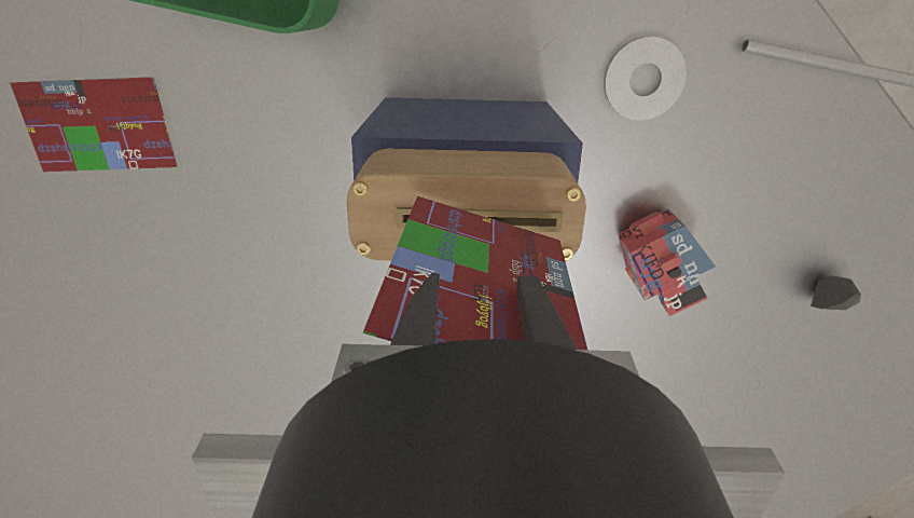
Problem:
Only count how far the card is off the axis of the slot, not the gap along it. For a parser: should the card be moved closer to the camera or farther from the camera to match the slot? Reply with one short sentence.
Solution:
It should be moved farther from the camera.
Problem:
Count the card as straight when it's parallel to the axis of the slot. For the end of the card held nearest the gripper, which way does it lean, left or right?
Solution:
left
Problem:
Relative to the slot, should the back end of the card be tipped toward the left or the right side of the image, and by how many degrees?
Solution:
Toward the right side, 3 degrees
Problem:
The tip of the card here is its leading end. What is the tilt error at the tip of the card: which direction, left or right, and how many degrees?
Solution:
Right, 3°
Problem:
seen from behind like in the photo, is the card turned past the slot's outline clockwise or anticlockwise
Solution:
clockwise
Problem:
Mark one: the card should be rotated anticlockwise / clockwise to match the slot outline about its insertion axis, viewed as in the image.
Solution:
anticlockwise
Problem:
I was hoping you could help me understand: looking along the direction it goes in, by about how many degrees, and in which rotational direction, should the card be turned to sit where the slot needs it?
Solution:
16° counterclockwise
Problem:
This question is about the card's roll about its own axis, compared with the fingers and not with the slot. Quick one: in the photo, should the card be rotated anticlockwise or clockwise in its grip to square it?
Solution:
It should be rotated anticlockwise in its grip.
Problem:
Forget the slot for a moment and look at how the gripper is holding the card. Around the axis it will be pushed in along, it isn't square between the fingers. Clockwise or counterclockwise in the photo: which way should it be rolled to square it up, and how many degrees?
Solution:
counterclockwise, 16 degrees
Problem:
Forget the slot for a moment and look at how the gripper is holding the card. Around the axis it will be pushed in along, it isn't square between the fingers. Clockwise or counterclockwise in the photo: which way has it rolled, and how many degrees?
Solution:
clockwise, 16 degrees
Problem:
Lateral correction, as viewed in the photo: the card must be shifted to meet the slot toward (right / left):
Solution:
Left
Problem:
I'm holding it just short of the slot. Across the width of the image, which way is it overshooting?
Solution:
To the right.
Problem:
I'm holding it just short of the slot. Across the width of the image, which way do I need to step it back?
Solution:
To the left.
